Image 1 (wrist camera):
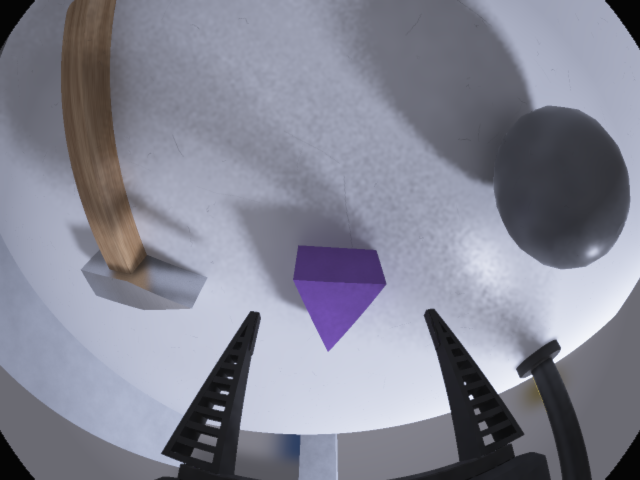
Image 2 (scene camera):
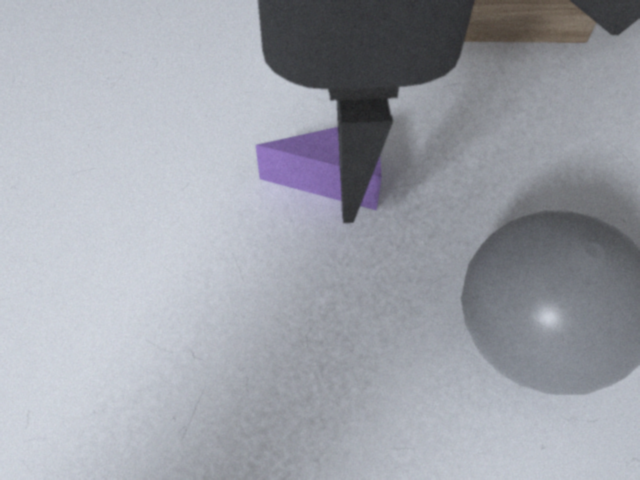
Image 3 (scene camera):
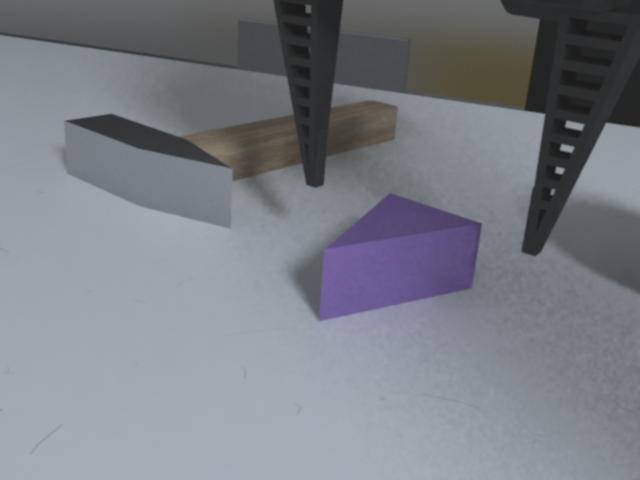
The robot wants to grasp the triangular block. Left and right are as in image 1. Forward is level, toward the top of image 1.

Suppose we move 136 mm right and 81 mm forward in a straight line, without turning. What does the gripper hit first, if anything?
The ball
